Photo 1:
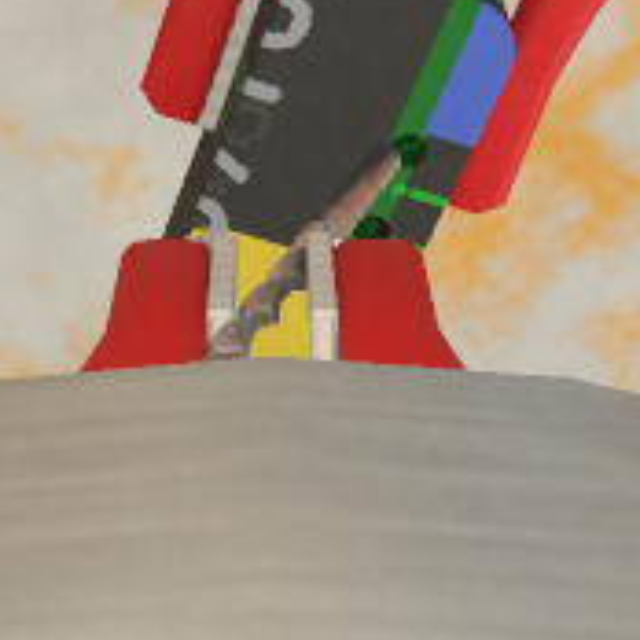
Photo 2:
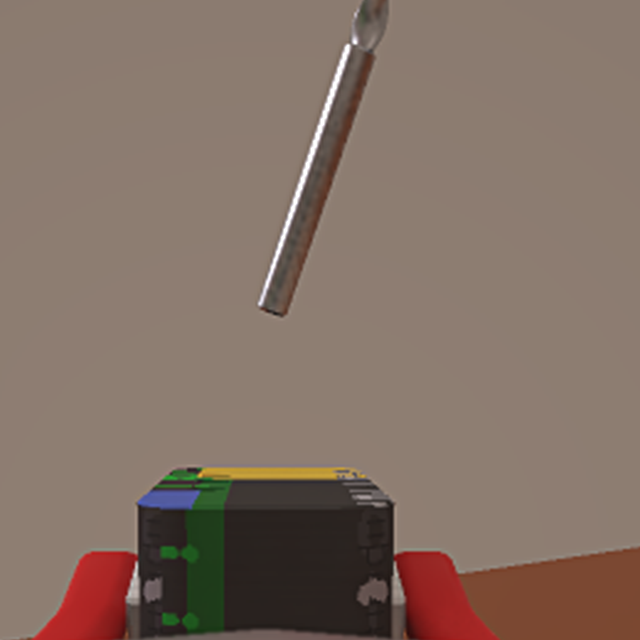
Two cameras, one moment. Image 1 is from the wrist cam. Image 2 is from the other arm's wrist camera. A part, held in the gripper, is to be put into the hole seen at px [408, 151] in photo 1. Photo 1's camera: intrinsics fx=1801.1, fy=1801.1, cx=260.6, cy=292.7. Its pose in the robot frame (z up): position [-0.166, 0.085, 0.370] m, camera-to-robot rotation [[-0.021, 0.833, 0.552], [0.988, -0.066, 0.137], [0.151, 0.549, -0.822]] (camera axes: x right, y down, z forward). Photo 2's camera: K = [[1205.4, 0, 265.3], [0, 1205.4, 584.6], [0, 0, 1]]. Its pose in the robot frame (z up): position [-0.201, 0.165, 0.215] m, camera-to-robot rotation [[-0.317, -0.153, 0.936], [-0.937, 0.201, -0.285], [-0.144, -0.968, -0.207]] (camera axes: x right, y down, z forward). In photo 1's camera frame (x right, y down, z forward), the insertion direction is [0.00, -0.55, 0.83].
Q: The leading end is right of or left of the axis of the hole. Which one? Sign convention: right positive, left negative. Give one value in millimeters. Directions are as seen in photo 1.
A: -2.5
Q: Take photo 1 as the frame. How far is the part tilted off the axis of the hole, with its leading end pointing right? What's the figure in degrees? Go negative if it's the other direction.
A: 13
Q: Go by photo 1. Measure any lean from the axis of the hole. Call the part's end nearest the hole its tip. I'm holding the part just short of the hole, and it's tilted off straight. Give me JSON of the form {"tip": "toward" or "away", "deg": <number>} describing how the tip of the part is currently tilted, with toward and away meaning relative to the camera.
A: {"tip": "away", "deg": 16}
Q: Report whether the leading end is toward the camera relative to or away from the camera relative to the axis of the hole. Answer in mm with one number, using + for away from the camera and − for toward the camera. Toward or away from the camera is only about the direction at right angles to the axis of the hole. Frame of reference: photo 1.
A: -10.3
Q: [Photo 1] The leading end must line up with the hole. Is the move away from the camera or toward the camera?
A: away
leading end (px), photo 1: (385, 159)
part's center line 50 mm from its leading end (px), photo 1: (248, 328)
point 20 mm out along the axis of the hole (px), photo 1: (421, 246)
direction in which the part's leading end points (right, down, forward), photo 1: [0.27, -0.32, 0.91]
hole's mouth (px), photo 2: (208, 488)
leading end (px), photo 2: (270, 312)
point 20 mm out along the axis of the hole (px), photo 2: (206, 310)
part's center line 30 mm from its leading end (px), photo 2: (371, 20)
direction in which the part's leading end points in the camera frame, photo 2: [-0.33, 0.90, 0.28]
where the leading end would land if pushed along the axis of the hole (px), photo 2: (270, 494)
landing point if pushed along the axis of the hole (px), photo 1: (375, 73)
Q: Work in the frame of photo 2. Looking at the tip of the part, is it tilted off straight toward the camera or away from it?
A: Away
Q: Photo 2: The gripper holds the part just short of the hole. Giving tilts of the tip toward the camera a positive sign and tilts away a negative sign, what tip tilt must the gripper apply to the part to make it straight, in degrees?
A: +8°
